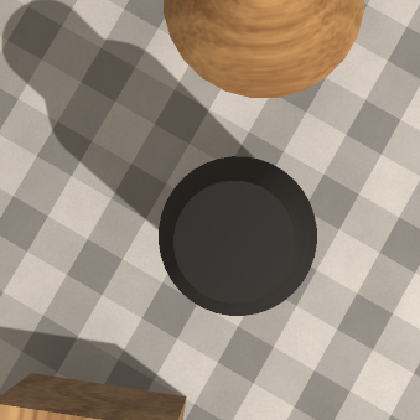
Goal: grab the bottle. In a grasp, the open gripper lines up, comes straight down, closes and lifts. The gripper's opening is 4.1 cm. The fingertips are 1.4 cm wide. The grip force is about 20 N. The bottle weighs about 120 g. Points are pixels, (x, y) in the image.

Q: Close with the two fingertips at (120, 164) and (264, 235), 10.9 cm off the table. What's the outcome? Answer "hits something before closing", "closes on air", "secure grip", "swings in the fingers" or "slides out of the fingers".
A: hits something before closing
